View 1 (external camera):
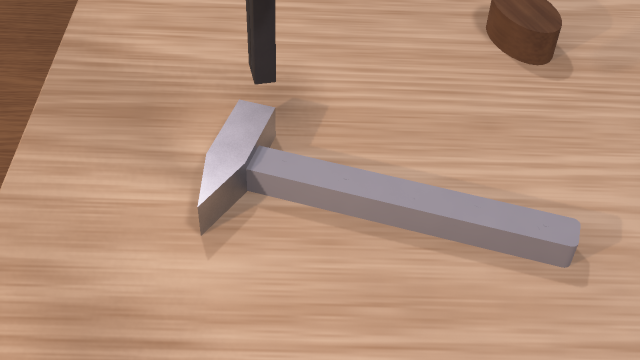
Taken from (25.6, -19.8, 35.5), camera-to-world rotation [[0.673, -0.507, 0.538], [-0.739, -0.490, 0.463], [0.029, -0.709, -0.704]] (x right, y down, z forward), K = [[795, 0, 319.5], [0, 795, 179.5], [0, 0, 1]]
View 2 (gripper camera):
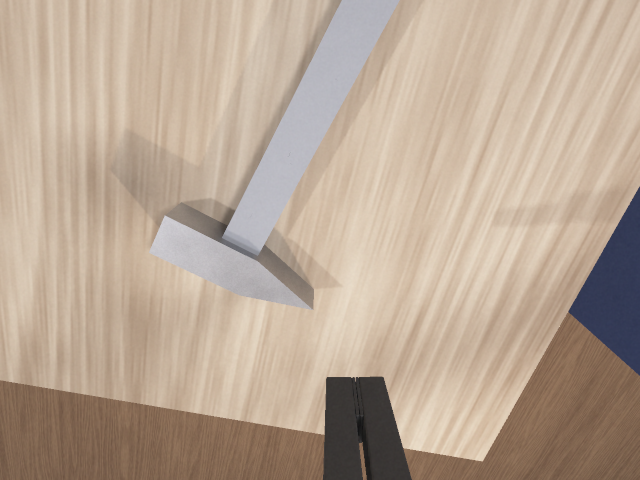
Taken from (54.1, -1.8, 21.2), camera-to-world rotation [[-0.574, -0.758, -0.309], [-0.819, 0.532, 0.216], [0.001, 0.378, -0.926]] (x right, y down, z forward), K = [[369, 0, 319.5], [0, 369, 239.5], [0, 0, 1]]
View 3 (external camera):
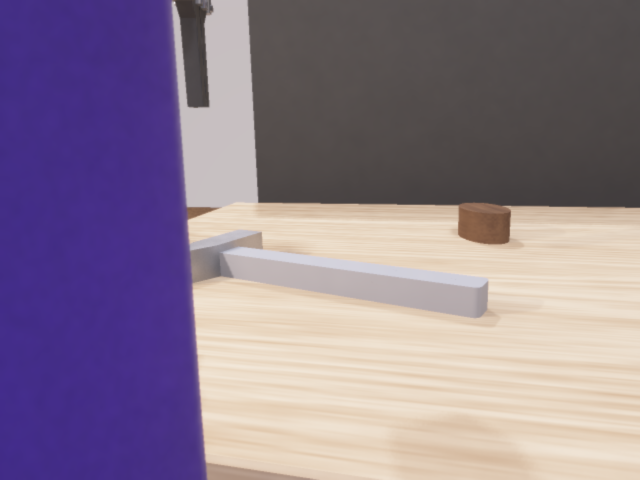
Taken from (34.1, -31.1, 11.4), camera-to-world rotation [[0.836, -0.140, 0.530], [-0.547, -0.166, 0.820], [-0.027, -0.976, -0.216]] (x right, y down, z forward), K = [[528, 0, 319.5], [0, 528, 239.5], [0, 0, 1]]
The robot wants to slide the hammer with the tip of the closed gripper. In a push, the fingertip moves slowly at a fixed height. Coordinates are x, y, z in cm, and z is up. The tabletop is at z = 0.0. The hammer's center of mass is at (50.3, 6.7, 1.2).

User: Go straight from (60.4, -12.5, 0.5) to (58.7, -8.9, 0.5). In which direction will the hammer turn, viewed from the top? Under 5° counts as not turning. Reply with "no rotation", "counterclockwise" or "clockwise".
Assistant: no rotation
